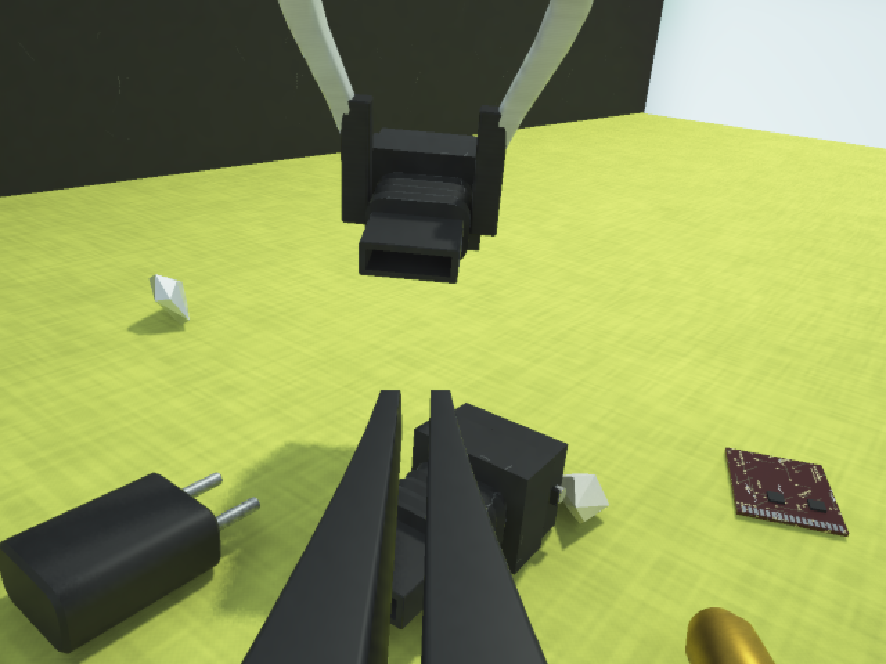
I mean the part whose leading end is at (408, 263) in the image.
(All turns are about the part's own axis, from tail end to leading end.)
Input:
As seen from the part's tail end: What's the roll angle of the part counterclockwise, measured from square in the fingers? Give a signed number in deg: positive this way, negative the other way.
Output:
0
